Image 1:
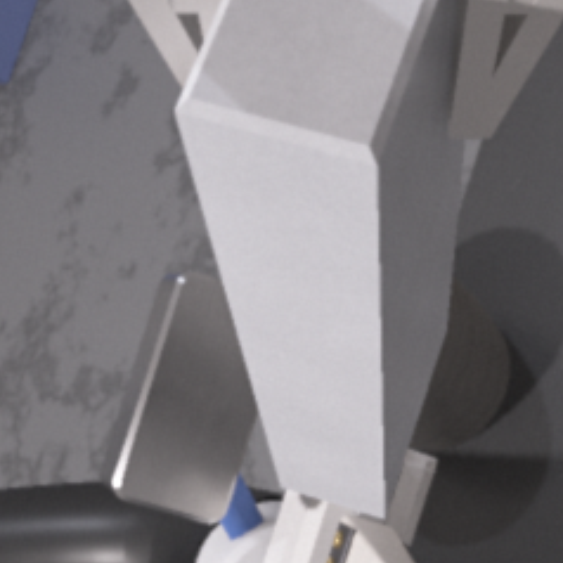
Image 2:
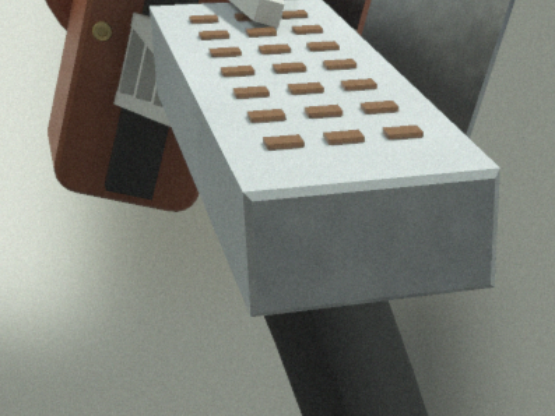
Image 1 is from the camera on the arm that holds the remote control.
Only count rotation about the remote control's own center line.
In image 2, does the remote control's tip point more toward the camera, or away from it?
Toward
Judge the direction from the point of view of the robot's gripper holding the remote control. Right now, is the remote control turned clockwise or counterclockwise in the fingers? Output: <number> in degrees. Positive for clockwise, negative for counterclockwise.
+18.1
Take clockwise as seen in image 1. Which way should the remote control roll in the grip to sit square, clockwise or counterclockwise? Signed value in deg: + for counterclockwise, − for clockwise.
+18.1
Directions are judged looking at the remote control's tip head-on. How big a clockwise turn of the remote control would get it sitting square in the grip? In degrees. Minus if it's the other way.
+18.1
